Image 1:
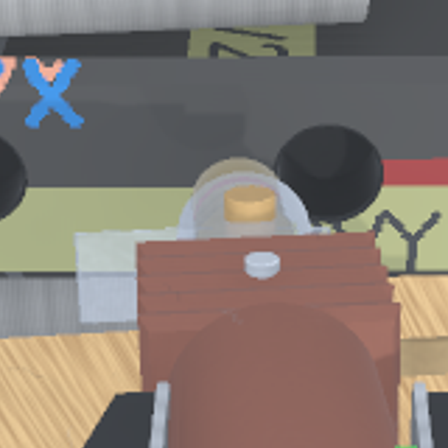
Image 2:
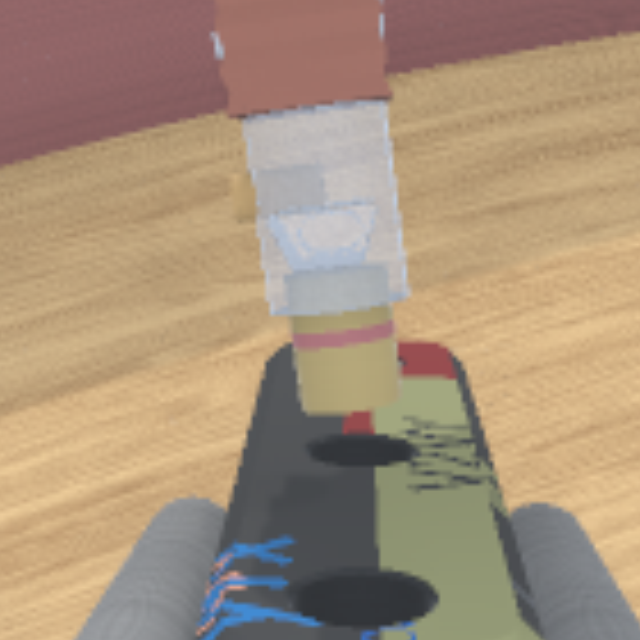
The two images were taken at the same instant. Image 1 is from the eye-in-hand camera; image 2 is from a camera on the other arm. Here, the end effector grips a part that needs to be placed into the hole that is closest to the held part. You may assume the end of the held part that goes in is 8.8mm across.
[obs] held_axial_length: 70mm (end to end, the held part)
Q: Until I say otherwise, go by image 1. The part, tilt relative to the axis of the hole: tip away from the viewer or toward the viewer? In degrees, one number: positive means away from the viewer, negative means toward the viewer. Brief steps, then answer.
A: Tip at (237,201)
30 mm back along its center line: (261,335)
If it were straight, that would be at (228,382)
The difference has a component of 45.0 px toward the viewer
At about 10.5 px/mm, that's 45.0 / 10.5 = 4.3 mm
Its back end leans asin(4.3 / 30) = 8° that way, so its tip points away from the viewer
=> 8
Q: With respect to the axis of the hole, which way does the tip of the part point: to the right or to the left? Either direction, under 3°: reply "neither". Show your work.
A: Tip at (237,201)
30 mm back along its center line: (261,335)
If it were straight, that would be at (228,382)
The difference has a component of 33.6 px to the right
At about 12.64 px/mm, that's 33.6 / 12.64 = 2.7 mm
Its back end leans asin(2.7 / 30) = 5° that way, so its tip points to the left
=> left
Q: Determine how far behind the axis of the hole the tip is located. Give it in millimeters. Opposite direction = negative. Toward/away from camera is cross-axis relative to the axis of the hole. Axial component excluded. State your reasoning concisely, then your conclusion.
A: Image 1: tip at (237,201), hole at (328,174)
Image 2: tip at (352,403), hole at (360,449)
Let g be the gap along the axis, d the offset away from image 1's camera, and s the offset to the right in image 1
s ≈ -8.6 mm
In image 1 it looks 2.1 mm out along the axis: 0.47 g + 0.88 d + 0.05 s = 2.1
In image 2 it looks 3.9 mm out along the axis: 0.95 g + 0.3 s = 3.9
Solving: g = 6.8 mm, d = -0.8 mm
=> -0.8
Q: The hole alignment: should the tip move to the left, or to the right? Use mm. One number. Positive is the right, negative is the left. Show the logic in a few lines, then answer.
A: Tip at (237,201), hole at (328,174)
Gap along the axis ≈ 6.8 mm
Pushed straight in, it lands at (239,167)
Its miss has a component of 88.9 px to the left
Scale that way ≈ 10.28 px/mm
Offset = 88.9 / 10.28 = 8.6 mm
=> 8.6
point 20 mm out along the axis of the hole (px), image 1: (332,281)
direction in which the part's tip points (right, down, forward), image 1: [-0.09, -0.45, 0.89]
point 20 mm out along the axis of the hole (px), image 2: (364,237)
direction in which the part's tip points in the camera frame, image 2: [0.13, 0.94, 0.31]
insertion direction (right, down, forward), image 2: [-0.02, 0.92, 0.39]
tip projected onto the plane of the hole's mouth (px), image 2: (351,478)
